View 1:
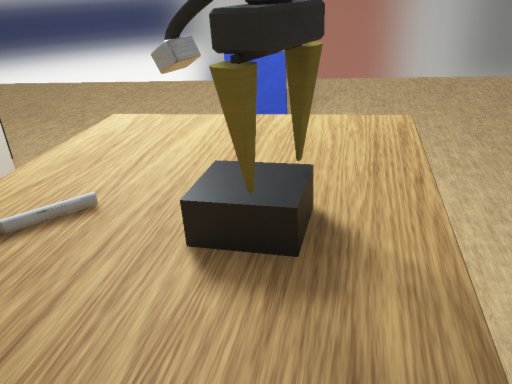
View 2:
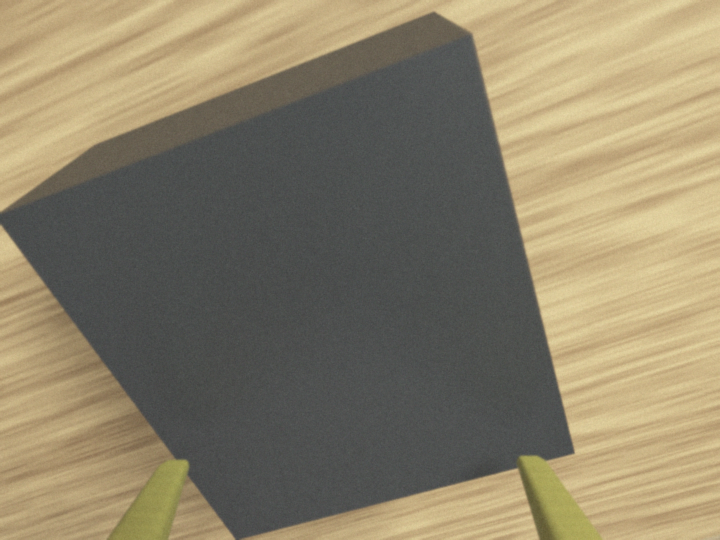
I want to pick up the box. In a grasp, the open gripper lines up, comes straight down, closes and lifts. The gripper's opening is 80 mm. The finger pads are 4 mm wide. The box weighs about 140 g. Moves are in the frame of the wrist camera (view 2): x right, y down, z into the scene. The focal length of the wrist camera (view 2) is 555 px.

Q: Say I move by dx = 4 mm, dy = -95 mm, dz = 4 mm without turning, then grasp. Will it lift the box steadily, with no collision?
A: No

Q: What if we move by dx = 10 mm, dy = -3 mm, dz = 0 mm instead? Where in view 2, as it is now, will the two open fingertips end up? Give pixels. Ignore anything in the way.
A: (228, 453) and (556, 449)

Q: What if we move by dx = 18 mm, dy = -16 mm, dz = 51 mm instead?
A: (288, 362) and (526, 360)
